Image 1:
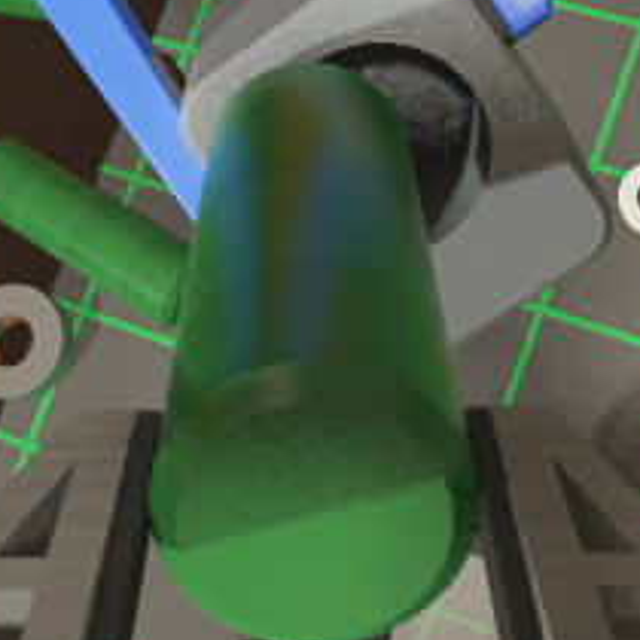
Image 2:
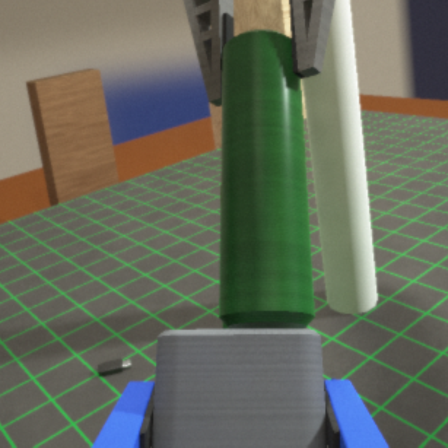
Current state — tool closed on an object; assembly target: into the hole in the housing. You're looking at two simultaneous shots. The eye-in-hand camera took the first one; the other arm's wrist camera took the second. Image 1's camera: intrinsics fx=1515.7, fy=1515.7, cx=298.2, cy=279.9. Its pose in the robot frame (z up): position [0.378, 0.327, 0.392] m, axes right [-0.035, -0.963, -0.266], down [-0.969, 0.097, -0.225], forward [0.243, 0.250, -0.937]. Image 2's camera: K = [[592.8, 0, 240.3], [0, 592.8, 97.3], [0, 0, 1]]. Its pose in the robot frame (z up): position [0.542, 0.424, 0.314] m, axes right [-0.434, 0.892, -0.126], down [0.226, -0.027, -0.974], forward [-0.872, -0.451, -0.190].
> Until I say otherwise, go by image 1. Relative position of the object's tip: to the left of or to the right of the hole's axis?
Left
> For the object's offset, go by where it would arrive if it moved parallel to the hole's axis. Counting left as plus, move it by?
-7.7 mm
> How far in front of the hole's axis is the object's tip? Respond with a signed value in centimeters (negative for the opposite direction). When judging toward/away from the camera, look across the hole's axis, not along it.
0.12
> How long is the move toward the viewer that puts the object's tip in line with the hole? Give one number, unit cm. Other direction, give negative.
-0.12
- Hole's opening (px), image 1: (377, 154)
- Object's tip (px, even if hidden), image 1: (308, 153)
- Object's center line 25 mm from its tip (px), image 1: (309, 236)
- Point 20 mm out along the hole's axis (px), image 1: (386, 216)
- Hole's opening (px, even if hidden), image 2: (241, 337)
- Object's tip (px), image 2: (267, 327)
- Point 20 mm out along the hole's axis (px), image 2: (240, 251)
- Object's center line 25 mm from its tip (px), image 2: (264, 220)
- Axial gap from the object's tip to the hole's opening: 0.17 cm
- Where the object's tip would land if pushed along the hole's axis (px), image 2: (267, 334)
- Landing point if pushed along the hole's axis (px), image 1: (308, 149)
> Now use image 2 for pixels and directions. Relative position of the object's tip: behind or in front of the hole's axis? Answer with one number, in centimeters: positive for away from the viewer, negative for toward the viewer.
-0.49
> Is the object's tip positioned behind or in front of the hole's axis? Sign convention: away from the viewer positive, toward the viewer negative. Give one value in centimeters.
-0.49
